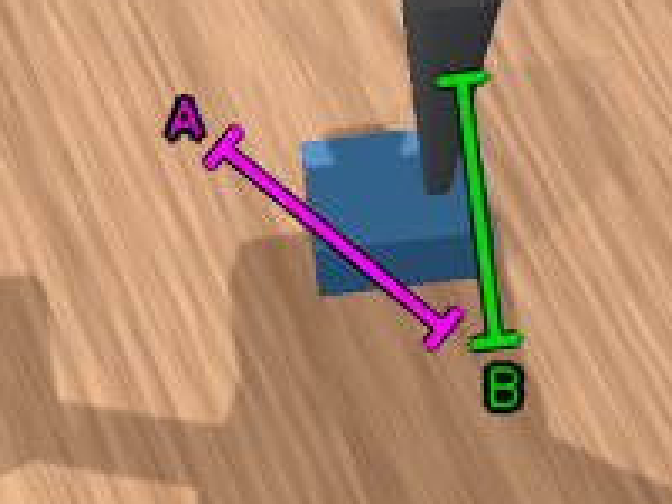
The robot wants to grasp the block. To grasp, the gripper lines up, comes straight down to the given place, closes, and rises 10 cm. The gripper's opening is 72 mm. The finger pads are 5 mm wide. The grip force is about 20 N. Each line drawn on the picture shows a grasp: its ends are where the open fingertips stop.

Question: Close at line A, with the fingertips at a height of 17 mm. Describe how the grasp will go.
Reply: A finger catches its edge, and pushes it aside.
